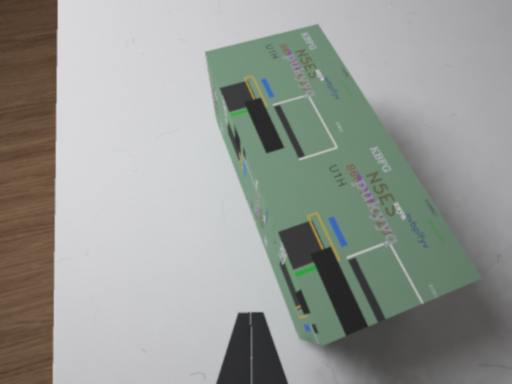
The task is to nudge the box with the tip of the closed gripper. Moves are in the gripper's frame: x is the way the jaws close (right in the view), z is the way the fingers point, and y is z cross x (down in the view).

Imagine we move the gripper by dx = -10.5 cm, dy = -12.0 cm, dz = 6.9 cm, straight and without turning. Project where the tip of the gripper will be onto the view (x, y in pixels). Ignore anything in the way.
[71, 76]

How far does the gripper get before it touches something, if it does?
All the way
